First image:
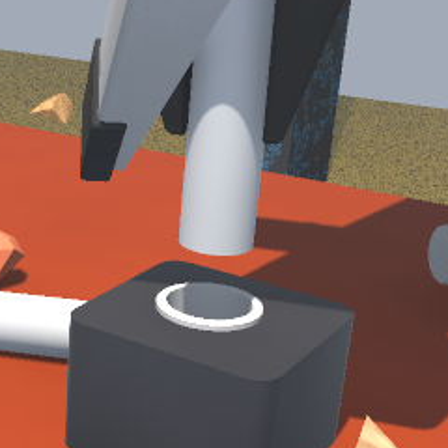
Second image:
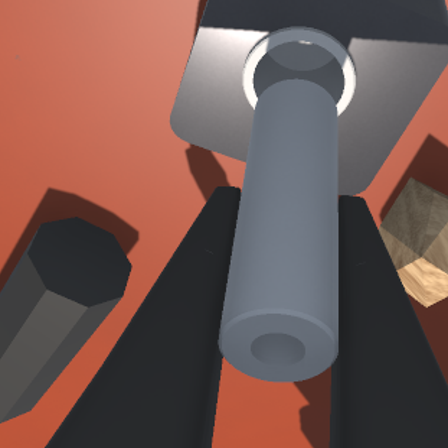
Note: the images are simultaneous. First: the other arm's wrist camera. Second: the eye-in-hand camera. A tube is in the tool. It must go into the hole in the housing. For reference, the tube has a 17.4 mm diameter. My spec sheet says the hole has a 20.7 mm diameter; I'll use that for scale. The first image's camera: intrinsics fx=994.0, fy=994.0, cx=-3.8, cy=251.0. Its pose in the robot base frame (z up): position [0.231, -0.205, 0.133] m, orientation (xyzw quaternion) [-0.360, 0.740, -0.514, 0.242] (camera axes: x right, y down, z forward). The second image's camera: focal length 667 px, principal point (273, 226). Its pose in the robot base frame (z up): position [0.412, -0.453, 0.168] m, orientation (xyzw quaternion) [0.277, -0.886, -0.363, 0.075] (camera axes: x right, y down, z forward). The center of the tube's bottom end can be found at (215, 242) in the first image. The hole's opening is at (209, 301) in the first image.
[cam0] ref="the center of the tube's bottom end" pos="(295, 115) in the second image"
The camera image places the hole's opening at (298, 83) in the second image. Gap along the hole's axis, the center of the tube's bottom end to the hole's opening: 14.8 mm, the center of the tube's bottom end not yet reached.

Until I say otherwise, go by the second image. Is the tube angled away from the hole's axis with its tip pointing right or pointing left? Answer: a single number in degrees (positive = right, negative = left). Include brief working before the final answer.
Tip at (295, 115)
50 mm back along its center line: (281, 300)
If it were straight, that would be at (281, 300)
The difference has a component of 0.0 px right
At about 6.52 px/mm, that's 0.0 / 6.52 = 0.0 mm
Its tail end leans asin(0.0 / 50) = 0° that way
=> 0
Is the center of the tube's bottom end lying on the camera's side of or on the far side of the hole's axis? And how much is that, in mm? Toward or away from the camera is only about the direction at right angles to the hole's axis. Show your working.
The second image: tip at (295, 115), hole at (298, 83)
The first image: tip at (215, 242), hole at (209, 301)
Let g be the gap along the axis, d the offset away from the second image's camera, and s the offset to the right in the second image
s ≈ -0.1 mm
In the second image it looks 6.6 mm out along the axis: 0.52 g + 0.85 d = 6.6
In the first image it looks 14.2 mm out along the axis: 0.92 g - 0.39 d - 0.05 s = 14.2
Solving: g = 14.9 mm, d = -1.3 mm
=> Camera's side, 1.3 mm
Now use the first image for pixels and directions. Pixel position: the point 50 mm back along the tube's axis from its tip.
(236, 29)
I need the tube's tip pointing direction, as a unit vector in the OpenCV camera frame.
[-0.01, 0.94, 0.35]
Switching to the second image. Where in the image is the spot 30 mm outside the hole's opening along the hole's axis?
(292, 166)
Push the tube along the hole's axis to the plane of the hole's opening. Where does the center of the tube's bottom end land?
(298, 78)
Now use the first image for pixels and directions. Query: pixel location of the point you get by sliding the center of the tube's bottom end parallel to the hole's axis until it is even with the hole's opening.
(210, 299)
